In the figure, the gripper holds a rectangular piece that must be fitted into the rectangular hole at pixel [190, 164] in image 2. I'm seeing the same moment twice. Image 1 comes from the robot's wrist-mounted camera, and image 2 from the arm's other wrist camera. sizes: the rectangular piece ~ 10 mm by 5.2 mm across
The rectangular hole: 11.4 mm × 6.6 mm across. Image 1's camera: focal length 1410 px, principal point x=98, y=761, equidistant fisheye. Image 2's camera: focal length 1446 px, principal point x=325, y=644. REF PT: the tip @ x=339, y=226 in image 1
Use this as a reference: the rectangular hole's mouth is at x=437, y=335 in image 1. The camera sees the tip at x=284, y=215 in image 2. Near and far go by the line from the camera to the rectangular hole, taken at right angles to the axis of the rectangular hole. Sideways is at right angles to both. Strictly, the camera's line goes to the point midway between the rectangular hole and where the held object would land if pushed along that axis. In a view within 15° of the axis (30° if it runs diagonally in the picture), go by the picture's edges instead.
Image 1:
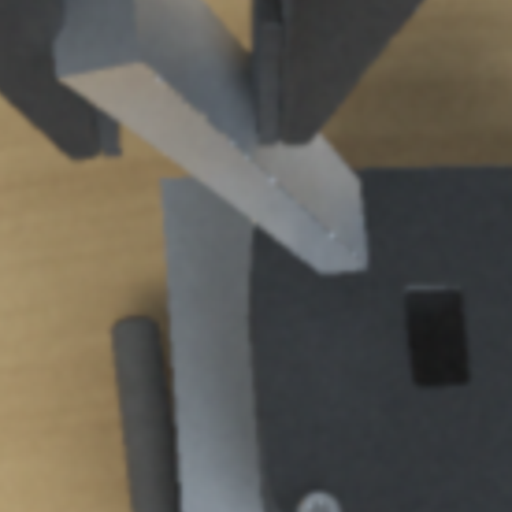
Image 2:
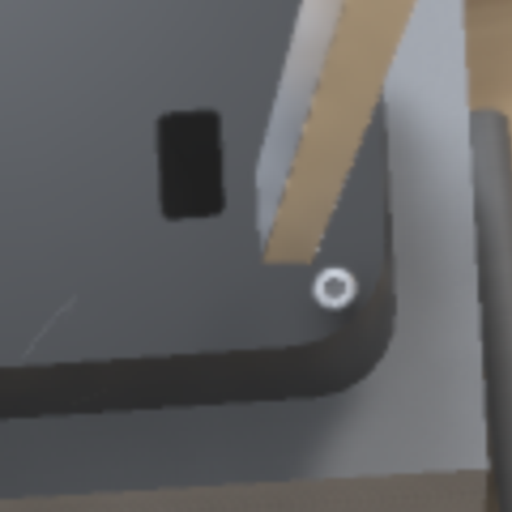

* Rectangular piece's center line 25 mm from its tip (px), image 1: x=284, y=172
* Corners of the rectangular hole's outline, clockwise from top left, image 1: x=403, y=288, x=460, y=287, x=470, y=383, x=412, y=385
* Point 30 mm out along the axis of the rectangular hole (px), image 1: x=482, y=254
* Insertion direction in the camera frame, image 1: [0.09, -0.04, 0.99]
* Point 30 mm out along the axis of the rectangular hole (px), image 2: x=125, y=34
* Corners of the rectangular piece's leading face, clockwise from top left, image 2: x=256, y=167, x=307, y=170, x=312, y=263, x=260, y=262
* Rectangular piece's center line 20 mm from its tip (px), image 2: x=319, y=109
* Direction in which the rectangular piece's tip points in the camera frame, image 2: [-0.18, 0.17, 0.97]
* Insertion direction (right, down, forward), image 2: [0.10, 0.05, 0.99]
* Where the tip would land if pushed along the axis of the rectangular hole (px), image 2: x=296, y=248
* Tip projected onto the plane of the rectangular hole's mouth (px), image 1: x=333, y=255

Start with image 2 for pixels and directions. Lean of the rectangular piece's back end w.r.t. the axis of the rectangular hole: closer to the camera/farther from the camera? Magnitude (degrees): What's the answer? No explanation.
0°

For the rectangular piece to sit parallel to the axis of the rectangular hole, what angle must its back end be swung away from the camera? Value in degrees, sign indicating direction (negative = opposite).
0

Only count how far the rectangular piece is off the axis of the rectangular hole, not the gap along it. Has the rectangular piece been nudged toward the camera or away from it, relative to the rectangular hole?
Toward it

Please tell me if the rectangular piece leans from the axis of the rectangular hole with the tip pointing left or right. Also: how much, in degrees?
18° left

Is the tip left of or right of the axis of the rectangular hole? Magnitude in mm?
6.8 mm right

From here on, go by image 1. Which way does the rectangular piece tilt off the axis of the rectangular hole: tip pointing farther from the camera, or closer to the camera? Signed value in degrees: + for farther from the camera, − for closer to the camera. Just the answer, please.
13
